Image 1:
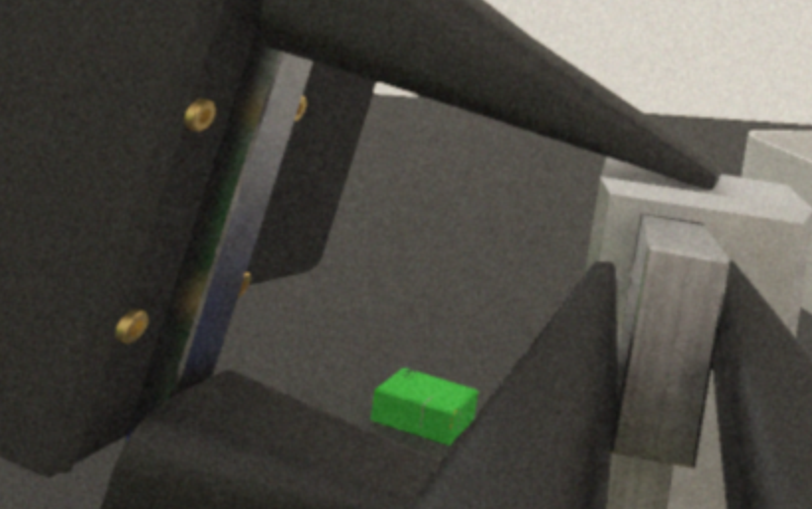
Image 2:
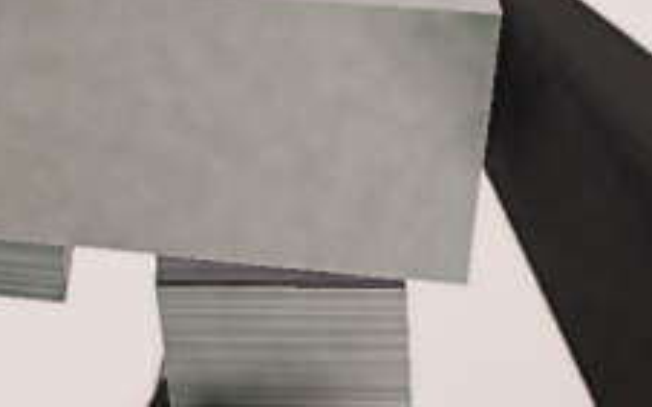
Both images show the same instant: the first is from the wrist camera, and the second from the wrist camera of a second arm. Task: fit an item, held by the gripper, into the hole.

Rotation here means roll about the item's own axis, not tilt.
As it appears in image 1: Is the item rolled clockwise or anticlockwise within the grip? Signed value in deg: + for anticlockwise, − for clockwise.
-11
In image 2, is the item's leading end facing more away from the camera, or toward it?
toward
